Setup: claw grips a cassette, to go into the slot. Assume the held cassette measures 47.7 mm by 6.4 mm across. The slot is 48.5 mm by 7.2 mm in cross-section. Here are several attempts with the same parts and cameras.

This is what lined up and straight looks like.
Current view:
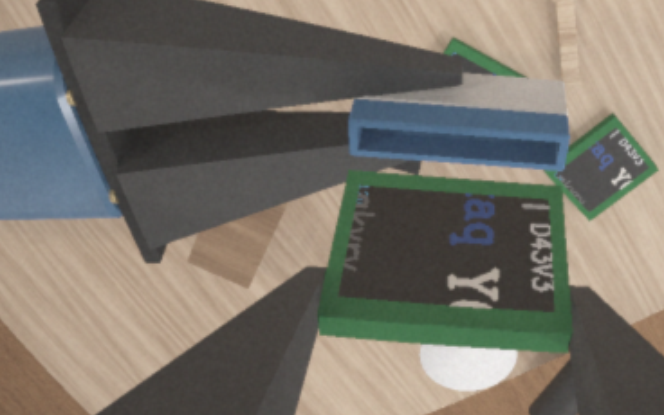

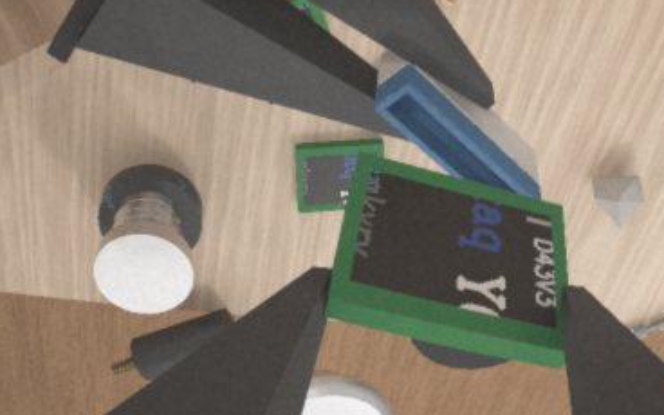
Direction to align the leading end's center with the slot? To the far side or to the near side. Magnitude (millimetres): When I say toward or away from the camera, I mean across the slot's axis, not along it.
far side, 7.3 mm

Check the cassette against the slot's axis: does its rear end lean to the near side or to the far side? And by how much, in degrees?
far side, 0.2°
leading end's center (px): (459, 188)
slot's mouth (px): (463, 161)
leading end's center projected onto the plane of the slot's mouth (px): (458, 138)
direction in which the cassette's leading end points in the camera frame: [0.02, -0.64, 0.77]

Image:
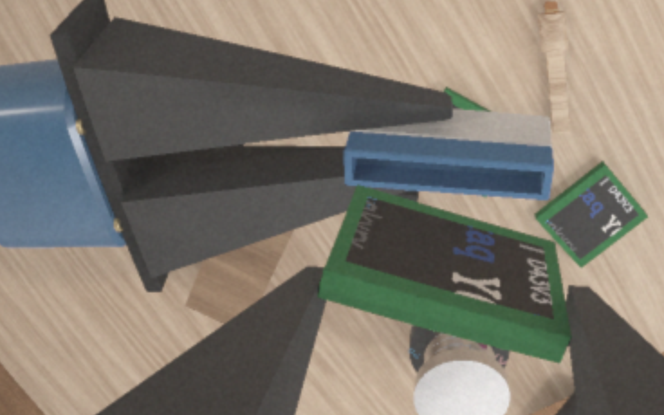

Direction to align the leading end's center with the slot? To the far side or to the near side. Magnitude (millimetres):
far side, 0.3 mm

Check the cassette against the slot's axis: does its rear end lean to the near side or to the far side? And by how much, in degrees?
near side, 15.5°
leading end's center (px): (453, 225)
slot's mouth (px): (447, 176)
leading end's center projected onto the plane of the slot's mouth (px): (457, 176)
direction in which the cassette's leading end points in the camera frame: [0.00, -0.34, 0.94]

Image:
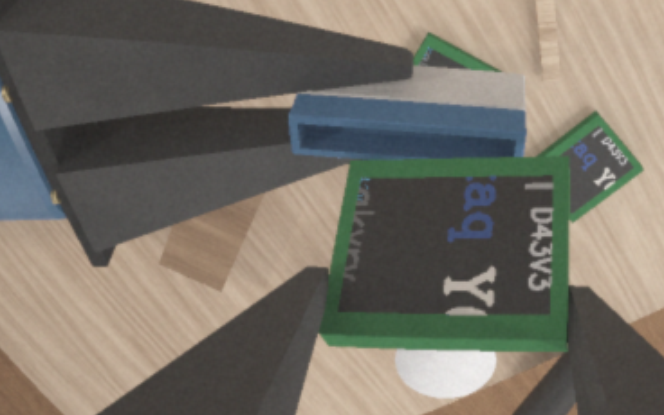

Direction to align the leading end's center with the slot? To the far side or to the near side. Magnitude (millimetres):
near side, 0.3 mm

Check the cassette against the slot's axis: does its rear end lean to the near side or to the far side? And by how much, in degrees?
far side, 14.8°
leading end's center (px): (459, 166)
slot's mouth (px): (405, 144)
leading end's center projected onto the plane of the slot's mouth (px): (460, 151)
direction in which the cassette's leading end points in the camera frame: [0.06, -0.81, 0.58]

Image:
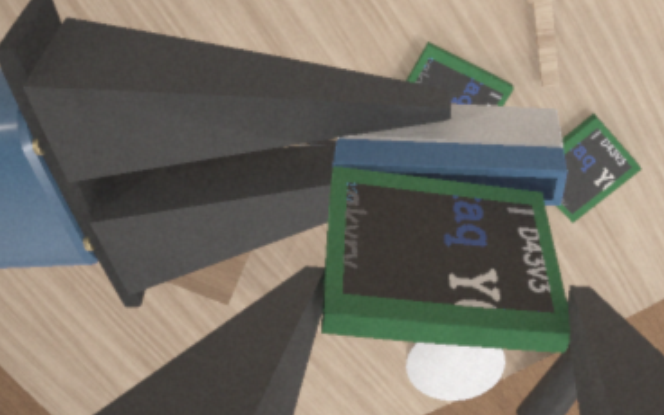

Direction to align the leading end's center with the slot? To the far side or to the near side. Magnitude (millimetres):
far side, 0.2 mm

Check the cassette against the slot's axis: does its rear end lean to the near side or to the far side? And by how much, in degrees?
near side, 2.7°
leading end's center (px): (437, 189)
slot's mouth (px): (449, 185)
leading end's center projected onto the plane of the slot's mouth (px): (437, 184)
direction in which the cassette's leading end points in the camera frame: [-0.10, -0.63, 0.77]

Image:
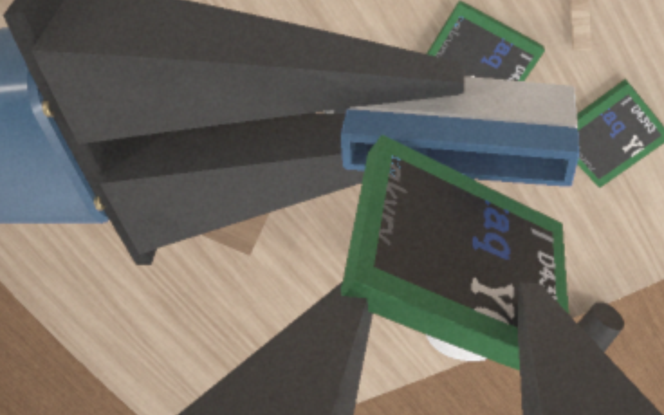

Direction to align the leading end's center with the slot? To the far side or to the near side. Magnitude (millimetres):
near side, 5.3 mm

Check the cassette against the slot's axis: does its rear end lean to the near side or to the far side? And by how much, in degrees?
near side, 5.4°
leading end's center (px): (468, 188)
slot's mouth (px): (458, 162)
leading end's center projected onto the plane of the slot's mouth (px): (469, 179)
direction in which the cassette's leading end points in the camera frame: [0.02, -0.64, 0.77]

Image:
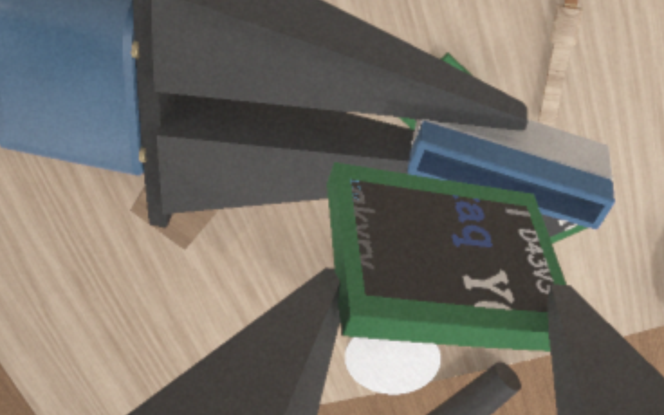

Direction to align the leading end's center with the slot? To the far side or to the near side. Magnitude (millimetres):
far side, 13.1 mm

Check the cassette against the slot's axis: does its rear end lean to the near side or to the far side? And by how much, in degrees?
far side, 0.5°
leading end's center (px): (433, 188)
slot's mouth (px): (512, 188)
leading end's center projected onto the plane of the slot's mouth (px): (440, 141)
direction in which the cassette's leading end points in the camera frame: [-0.21, -0.64, 0.74]

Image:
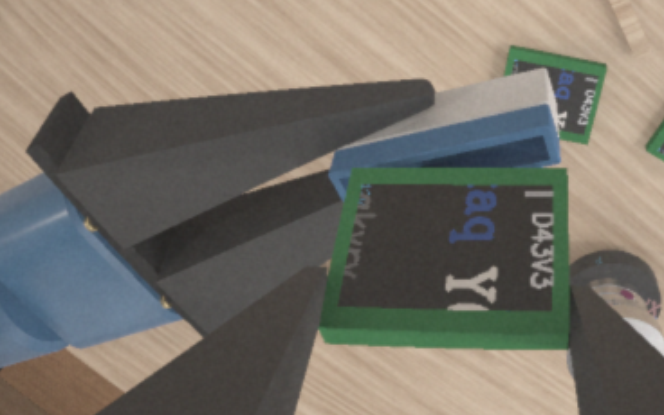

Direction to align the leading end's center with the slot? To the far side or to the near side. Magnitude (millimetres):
far side, 1.5 mm

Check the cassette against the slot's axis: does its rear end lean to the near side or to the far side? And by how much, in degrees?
far side, 7.1°
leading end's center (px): (459, 177)
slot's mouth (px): (442, 169)
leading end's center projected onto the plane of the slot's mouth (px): (460, 166)
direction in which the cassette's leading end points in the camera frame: [0.05, -0.73, 0.68]
